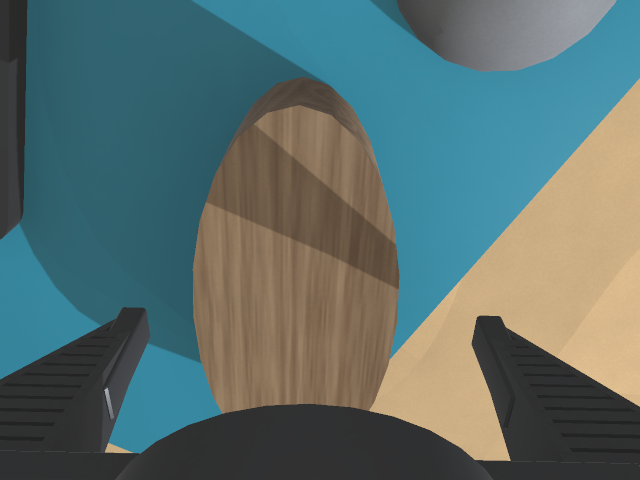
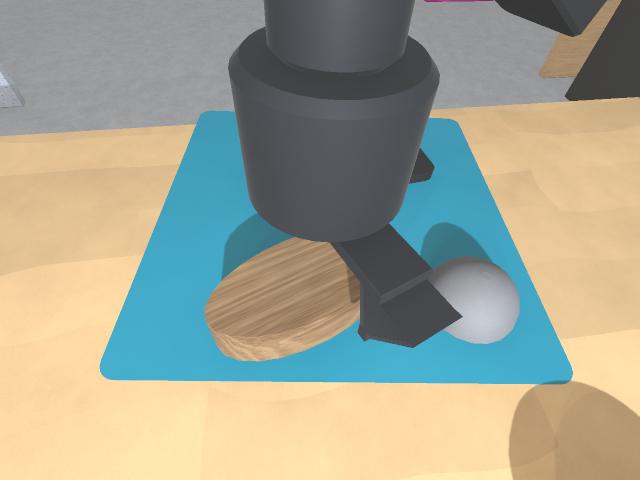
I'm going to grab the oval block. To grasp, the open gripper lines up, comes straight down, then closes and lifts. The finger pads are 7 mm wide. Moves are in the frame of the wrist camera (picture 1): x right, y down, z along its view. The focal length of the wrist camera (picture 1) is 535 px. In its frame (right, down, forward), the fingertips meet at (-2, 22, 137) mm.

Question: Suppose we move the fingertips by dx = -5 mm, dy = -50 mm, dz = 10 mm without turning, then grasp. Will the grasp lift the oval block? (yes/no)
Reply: yes

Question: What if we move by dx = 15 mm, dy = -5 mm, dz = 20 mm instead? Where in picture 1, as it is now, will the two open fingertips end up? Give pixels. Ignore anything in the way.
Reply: (223, 293) and (506, 300)

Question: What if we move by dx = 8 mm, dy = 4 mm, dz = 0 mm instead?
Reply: (180, 336) and (504, 344)

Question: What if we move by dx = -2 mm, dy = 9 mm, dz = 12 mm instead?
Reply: (154, 348) and (453, 354)

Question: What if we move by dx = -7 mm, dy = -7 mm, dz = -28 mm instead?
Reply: (70, 307) and (477, 317)
